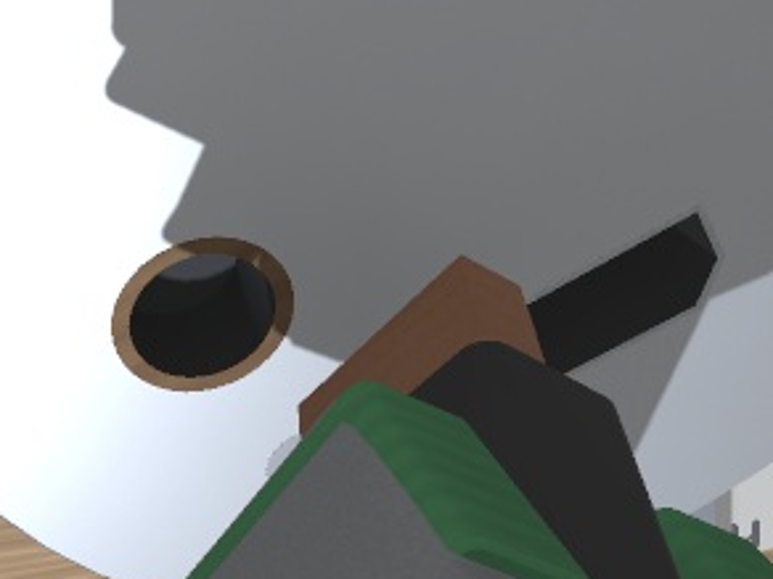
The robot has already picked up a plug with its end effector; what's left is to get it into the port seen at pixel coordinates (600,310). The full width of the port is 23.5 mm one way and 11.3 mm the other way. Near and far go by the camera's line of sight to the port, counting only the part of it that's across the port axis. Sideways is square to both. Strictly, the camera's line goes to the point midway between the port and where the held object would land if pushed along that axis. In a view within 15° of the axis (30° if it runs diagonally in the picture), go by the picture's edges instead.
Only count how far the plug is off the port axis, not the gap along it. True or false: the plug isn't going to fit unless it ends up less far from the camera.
False

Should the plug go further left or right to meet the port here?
right

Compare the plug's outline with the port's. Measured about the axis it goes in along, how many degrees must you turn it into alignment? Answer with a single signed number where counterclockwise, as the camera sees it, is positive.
-27 degrees

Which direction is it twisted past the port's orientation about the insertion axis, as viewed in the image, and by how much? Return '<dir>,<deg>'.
counterclockwise,27

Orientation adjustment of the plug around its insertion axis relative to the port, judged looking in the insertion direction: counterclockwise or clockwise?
clockwise

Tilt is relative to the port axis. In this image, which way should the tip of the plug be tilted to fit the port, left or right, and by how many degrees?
Left, 15 degrees

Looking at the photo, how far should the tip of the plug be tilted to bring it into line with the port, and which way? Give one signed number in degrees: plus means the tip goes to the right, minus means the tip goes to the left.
-15°
